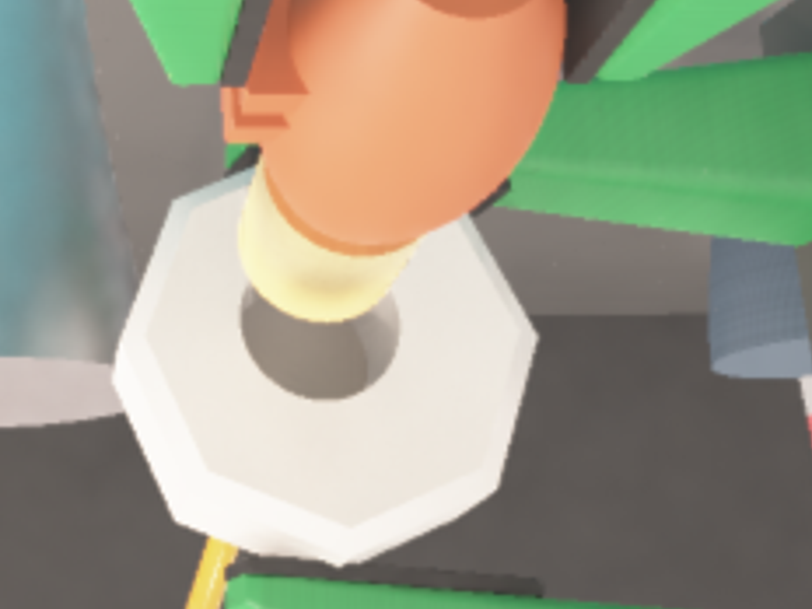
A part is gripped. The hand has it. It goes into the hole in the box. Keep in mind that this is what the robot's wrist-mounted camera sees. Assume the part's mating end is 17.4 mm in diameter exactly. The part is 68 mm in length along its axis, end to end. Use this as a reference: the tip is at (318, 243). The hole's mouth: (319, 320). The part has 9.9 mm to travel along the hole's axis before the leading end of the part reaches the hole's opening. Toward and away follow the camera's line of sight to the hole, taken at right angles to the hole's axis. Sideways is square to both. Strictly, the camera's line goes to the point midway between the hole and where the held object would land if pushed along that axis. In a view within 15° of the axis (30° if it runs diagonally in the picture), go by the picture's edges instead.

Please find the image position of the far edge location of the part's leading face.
(352, 180)

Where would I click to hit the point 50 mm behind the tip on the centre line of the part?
(414, 49)

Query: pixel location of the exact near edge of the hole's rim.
(283, 389)

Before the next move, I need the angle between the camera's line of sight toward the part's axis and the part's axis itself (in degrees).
20°

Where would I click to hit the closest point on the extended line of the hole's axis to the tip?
(334, 295)

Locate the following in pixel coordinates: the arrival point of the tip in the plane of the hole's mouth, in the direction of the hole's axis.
(305, 270)

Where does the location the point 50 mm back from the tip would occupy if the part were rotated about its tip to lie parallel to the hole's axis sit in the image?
(414, 49)

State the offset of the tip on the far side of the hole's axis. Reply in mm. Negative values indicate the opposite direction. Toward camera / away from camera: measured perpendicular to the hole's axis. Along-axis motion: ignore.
+4.3

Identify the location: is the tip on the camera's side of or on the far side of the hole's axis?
far side

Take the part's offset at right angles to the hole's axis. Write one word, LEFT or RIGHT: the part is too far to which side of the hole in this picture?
LEFT

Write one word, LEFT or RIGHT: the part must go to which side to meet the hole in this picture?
RIGHT
